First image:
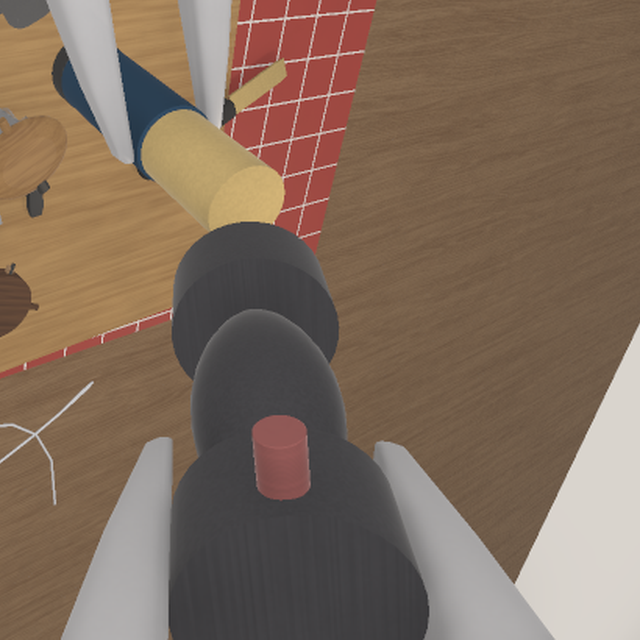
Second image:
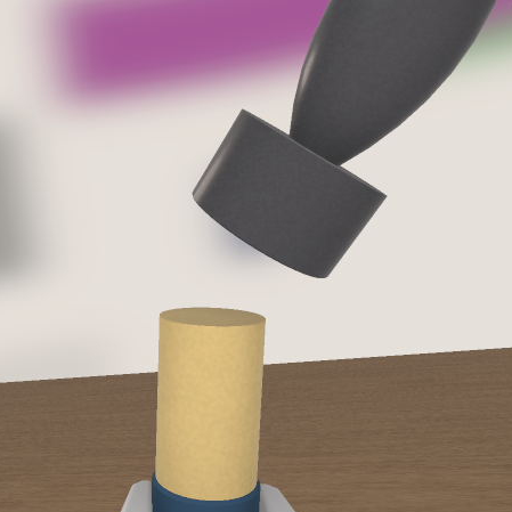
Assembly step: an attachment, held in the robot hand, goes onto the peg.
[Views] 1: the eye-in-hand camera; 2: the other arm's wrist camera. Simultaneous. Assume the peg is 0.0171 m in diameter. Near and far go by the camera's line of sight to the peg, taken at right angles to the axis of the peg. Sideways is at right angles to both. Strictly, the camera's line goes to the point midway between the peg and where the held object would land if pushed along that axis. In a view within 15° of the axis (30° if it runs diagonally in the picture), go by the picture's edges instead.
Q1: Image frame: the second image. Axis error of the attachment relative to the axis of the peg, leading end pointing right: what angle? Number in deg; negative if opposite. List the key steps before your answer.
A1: Leading end at x=259, y=233
30 mm back along its center line: x=369, y=68
If it were straight, that would be at x=268, y=48
The difference has a component of 98.9 px right
At about 6.6 px/mm, that's 98.9 / 6.6 = 15.0 mm
Its rear end leans asin(15.0 / 30) = 30° that way, so its leading end points left
So: -30
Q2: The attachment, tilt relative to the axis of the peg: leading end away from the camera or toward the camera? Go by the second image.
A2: away
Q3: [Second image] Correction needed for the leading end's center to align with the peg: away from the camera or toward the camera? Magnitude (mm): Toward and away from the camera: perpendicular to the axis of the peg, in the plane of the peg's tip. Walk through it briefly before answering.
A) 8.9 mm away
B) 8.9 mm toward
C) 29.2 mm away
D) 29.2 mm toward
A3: The second image: leading end at x=259, y=233, peg at x=211, y=316
The first image: leading end at x=248, y=290, peg at x=247, y=206
Let g be the gap along the axis, d the offset away from the second image's camera, and s the offset to the right in the second image
s ≈ 7.1 mm
In the second image it looks 14.4 mm out along the axis: 0.98 g + 0.18 d - 0.01 s = 14.4
In the first image it looks 11.3 mm across the axis (down is positive): 0.73 d + 0.68 s = 11.3
Solving: g = 13.1 mm, d = 8.9 mm
So: B
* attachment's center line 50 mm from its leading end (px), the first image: x=275, y=472
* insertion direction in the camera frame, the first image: [-0.45, -0.47, 0.76]
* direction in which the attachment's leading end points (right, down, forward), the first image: [0.05, -0.37, 0.93]
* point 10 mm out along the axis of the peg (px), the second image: x=214, y=254
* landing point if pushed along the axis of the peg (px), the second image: x=255, y=309
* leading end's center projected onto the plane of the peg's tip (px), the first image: x=210, y=253
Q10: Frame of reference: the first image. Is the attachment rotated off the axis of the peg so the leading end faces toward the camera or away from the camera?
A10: away
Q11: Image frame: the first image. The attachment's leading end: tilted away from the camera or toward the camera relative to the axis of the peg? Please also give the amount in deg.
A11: away, 28 degrees
